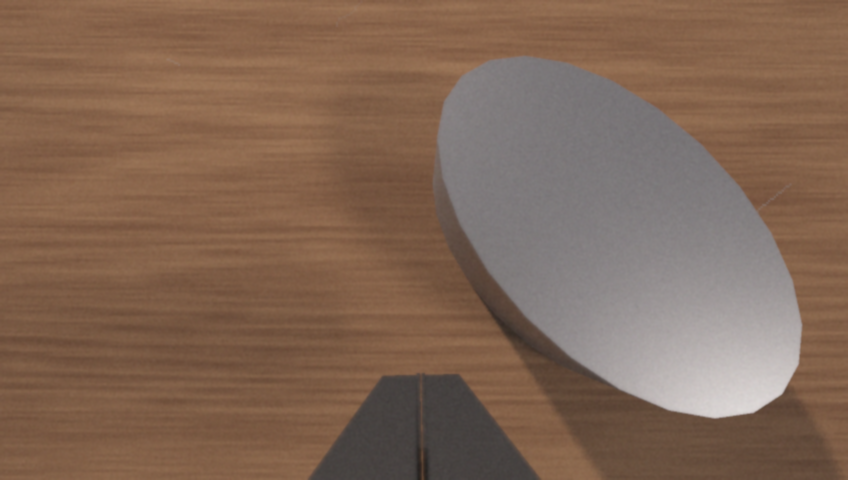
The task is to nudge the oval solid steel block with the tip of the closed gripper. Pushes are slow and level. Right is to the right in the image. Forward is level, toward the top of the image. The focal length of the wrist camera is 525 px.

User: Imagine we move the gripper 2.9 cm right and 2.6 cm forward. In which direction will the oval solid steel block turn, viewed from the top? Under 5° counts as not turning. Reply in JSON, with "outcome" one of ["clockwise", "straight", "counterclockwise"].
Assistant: {"outcome": "straight"}

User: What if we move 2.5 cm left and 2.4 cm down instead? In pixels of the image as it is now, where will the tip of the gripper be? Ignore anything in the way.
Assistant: (314, 375)
